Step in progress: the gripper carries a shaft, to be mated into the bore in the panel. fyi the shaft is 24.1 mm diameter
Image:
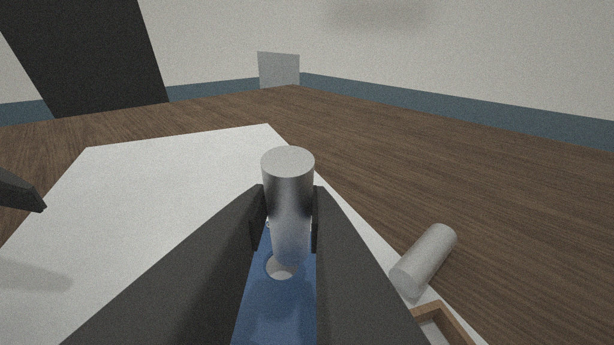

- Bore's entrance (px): (282, 262)
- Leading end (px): (291, 248)
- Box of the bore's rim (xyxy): [265, 249, 298, 278]
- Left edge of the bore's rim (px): (265, 264)
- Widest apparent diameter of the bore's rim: 33 px
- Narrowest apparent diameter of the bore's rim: 29 px
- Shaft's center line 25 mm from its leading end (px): (290, 226)
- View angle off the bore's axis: 35 degrees
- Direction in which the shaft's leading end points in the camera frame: [-0.03, 0.77, 0.63]
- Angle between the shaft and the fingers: 78 degrees
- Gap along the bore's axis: 21.7 mm
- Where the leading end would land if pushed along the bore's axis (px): (291, 268)
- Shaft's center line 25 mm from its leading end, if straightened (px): (290, 222)
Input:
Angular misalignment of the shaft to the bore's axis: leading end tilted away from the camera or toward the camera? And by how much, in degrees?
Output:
7 degrees away
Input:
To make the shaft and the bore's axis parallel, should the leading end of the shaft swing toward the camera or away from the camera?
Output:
Toward
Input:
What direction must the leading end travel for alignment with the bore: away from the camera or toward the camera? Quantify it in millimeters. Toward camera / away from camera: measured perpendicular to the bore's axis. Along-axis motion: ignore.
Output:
5.2 mm away
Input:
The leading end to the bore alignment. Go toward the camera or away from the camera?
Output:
Away
